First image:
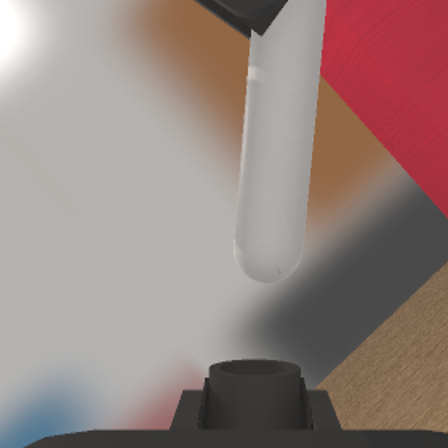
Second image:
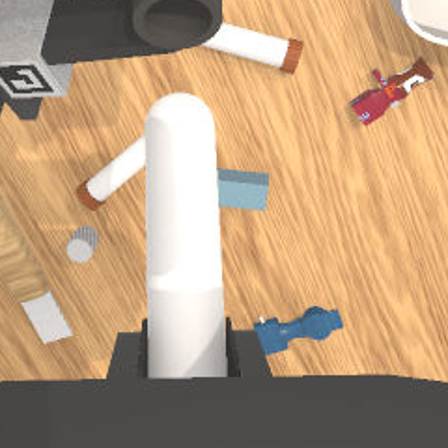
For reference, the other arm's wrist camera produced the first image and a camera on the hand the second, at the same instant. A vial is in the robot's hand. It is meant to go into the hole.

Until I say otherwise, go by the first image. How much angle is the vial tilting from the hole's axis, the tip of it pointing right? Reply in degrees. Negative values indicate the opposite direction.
-5
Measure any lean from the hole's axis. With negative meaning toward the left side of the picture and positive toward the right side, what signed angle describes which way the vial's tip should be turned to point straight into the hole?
+5°
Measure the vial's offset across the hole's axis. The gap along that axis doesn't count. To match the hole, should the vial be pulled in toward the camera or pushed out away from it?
Pushed out
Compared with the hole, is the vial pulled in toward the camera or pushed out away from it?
Pulled in
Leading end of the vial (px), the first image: (265, 282)
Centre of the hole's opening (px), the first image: (254, 367)
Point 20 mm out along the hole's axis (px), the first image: (254, 271)
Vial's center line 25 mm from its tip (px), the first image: (276, 158)
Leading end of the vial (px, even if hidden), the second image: (178, 97)
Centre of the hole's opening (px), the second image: (177, 20)
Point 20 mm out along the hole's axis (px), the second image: (179, 100)
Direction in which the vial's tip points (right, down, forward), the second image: [-0.02, -0.95, 0.32]
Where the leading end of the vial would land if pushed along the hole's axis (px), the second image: (176, 28)
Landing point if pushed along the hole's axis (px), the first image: (265, 368)
